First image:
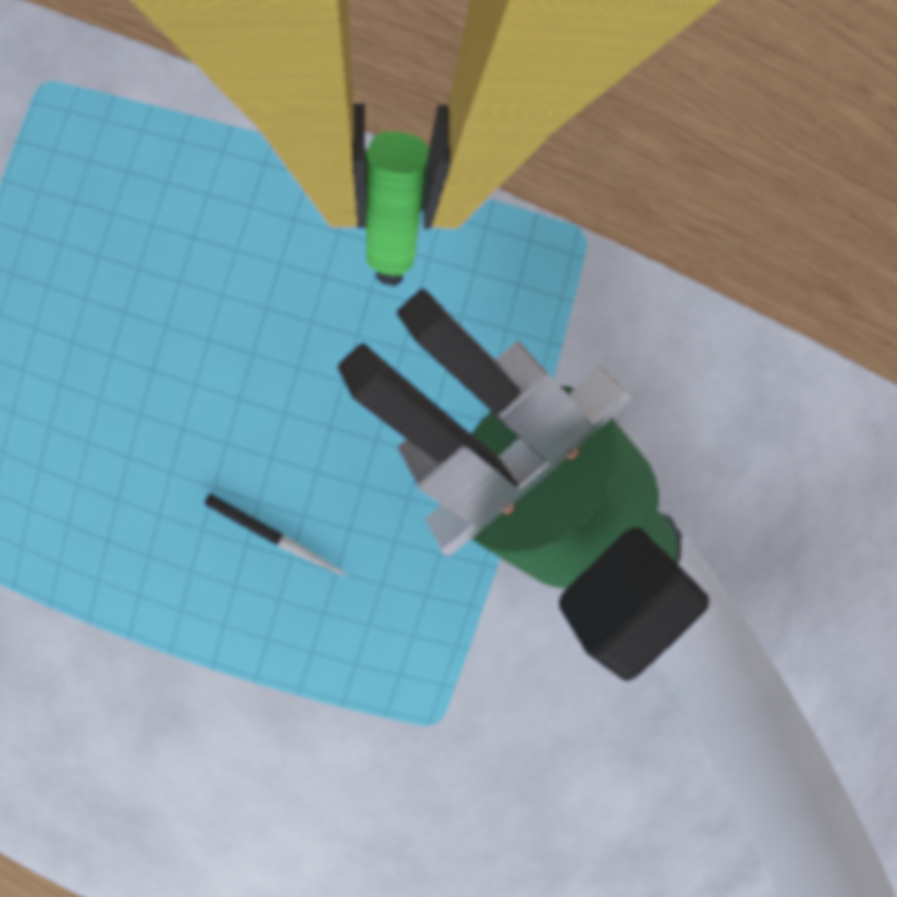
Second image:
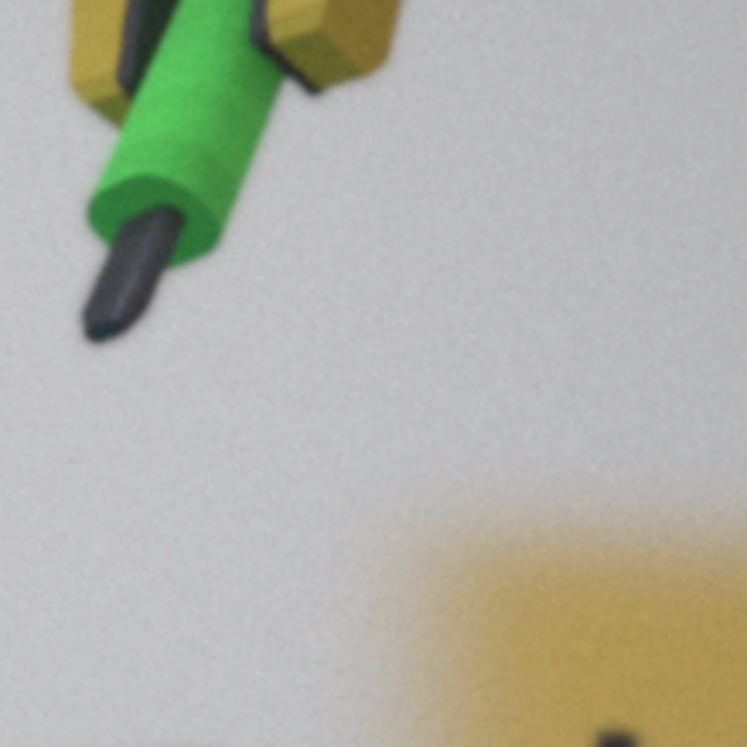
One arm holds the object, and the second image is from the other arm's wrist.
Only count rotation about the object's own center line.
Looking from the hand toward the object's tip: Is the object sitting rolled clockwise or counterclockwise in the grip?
clockwise
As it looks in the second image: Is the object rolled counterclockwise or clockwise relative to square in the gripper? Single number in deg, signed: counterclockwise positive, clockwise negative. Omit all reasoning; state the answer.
12
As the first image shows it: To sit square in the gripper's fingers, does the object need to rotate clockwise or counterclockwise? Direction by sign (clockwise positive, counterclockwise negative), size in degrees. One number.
-12
